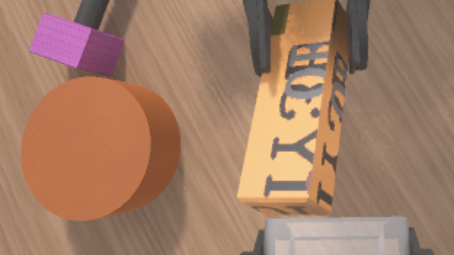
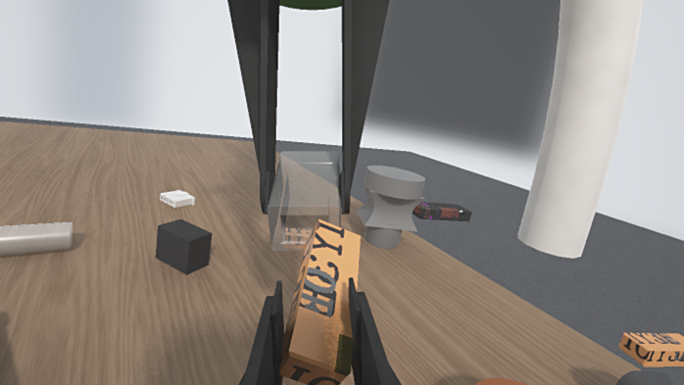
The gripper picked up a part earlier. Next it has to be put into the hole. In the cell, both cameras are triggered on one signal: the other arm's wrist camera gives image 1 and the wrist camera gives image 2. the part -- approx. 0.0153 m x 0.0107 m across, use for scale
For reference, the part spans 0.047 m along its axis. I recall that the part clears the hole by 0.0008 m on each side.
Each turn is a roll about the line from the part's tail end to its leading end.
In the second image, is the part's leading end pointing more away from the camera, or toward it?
Away

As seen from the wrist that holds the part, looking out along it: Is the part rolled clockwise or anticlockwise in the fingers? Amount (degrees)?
Clockwise, 22.3 degrees

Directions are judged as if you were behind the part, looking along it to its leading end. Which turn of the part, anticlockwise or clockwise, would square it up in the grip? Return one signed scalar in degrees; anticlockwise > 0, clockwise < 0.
22.3
